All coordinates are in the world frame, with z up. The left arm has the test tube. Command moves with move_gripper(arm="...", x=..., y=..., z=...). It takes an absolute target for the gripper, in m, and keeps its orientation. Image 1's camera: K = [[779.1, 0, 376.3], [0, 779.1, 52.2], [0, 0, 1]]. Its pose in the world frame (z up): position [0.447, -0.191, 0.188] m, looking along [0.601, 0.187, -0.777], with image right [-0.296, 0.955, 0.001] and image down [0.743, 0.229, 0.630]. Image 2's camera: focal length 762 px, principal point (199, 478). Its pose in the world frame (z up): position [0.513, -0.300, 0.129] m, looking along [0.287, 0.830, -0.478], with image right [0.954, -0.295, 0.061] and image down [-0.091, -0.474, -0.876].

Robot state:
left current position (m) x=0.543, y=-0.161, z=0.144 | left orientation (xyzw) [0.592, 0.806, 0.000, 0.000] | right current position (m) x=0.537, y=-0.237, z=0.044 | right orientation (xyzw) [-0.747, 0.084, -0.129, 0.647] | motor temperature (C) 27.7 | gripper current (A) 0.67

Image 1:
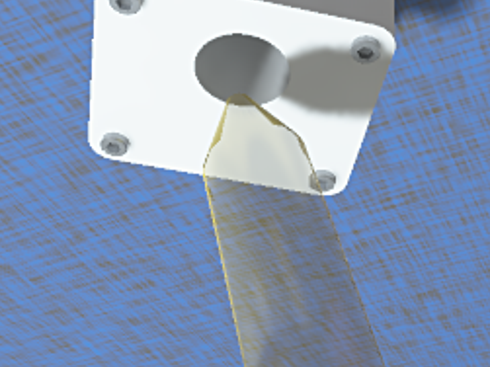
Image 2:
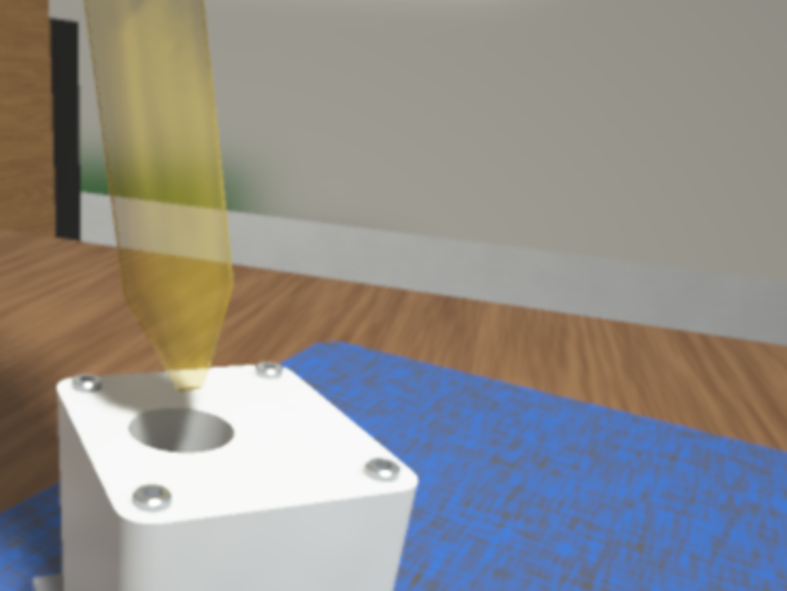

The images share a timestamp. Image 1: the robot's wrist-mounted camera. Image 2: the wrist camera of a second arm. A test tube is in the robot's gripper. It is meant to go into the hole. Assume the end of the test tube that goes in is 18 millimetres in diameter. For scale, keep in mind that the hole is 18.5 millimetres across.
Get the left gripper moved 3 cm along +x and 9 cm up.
move_gripper(arm="left", x=0.573, y=-0.161, z=0.234)
